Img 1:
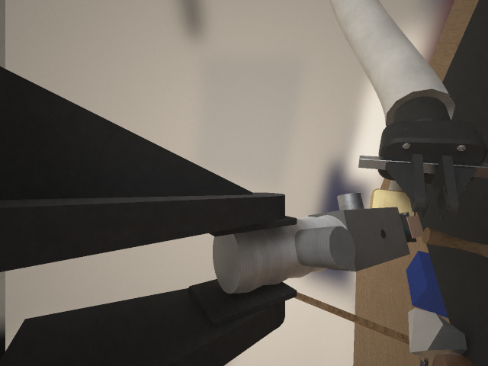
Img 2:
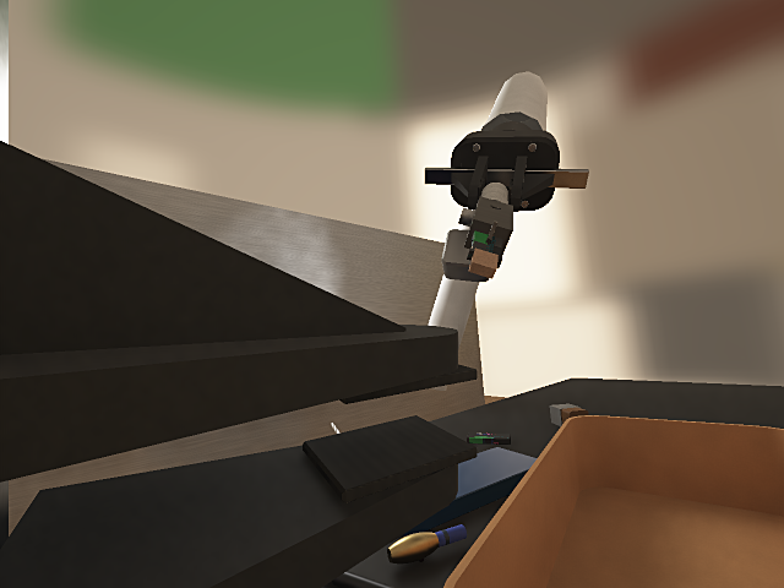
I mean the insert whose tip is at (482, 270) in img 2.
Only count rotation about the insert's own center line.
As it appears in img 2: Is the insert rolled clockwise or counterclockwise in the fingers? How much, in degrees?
15° clockwise

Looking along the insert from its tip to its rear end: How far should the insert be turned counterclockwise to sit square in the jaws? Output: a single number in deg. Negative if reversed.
15

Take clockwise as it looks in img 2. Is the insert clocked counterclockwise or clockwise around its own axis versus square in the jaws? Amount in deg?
15° clockwise
